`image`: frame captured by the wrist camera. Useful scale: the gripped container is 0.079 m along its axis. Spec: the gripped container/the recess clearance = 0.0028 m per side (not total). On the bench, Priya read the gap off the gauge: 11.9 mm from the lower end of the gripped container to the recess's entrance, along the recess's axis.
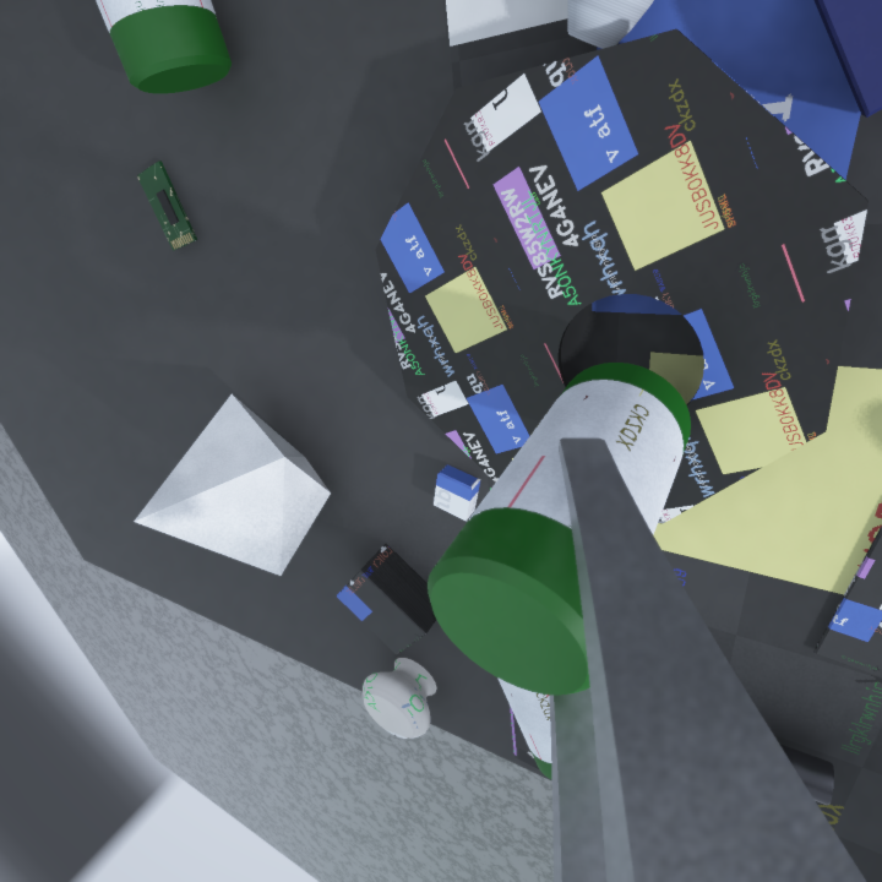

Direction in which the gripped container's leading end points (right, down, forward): [0.51, -0.55, 0.66]

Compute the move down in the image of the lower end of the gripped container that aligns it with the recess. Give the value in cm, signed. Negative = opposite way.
-1.01

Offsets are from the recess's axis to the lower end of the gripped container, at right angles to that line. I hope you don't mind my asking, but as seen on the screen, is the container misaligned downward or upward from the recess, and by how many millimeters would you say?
Downward, 10.1 mm
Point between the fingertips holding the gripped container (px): [567, 503]
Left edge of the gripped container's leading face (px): [570, 402]
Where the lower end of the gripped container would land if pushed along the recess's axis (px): [634, 398]
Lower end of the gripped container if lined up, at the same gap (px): [615, 380]
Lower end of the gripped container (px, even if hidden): [623, 416]
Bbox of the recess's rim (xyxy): [558, 294, 704, 427]

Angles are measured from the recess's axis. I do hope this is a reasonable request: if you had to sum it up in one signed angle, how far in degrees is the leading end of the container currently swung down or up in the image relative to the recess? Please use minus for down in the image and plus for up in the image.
+5°

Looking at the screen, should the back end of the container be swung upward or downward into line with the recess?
upward
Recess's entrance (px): [626, 364]
